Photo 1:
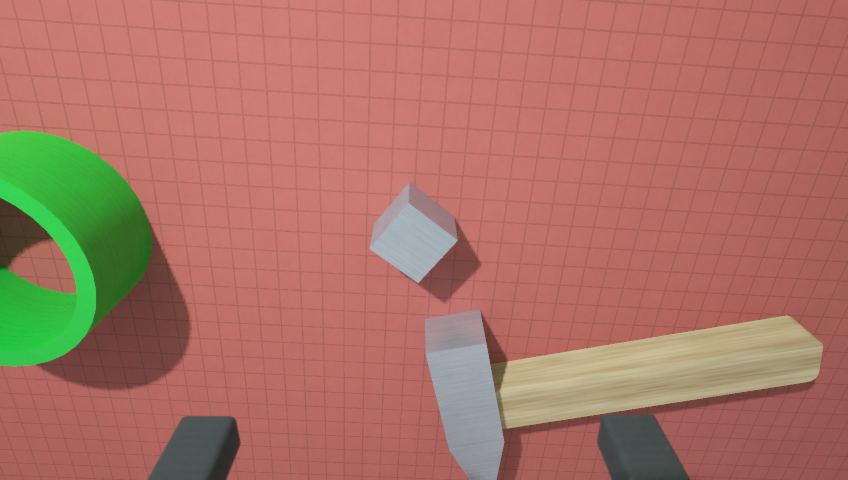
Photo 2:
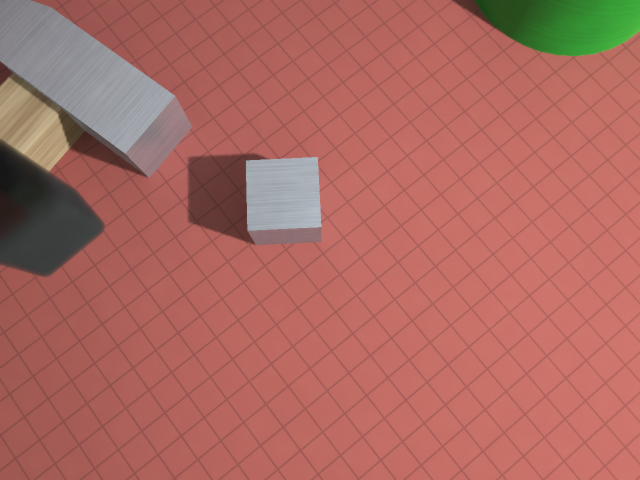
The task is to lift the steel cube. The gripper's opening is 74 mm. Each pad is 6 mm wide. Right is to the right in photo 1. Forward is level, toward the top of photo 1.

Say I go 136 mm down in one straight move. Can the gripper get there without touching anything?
Yes.
